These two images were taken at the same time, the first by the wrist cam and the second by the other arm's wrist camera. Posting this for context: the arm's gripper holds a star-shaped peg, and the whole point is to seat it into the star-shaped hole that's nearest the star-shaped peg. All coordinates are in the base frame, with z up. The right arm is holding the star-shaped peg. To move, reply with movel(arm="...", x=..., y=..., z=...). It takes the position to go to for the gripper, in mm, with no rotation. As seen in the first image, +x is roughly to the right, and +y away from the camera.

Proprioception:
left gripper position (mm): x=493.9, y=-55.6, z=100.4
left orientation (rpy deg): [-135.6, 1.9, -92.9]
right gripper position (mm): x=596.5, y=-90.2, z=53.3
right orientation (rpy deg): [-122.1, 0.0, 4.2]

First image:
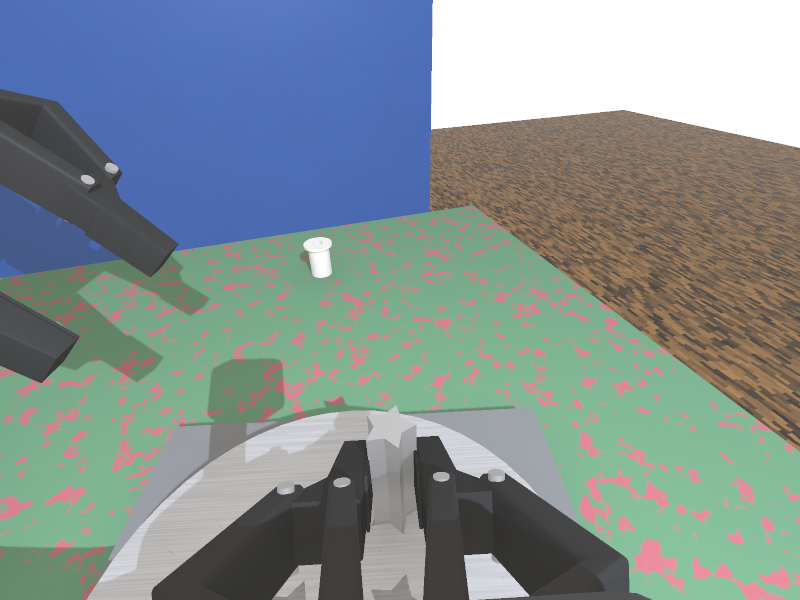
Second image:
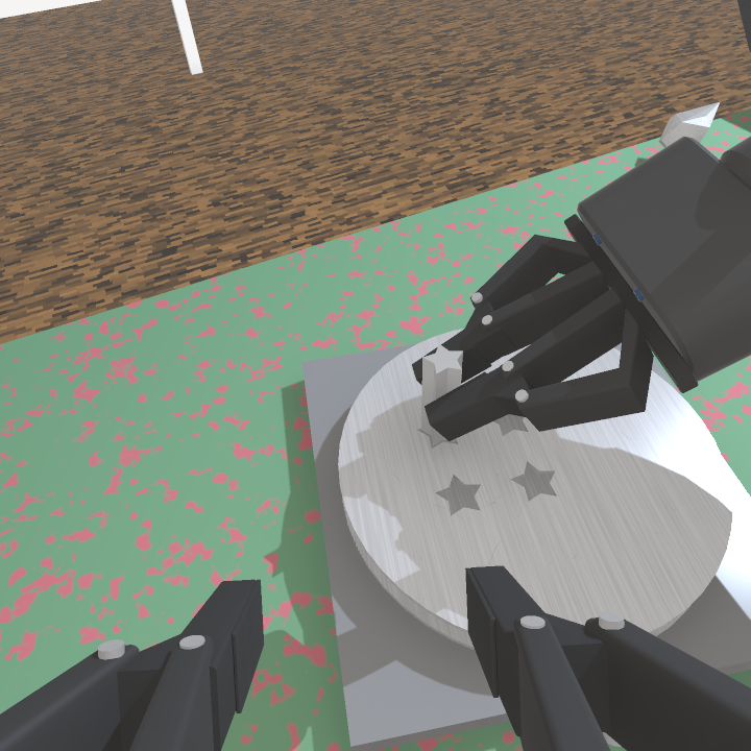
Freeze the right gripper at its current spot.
movel(arm="right", x=596.5, y=-90.2, z=53.3)
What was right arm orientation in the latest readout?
[-122.1, 0.0, 4.2]
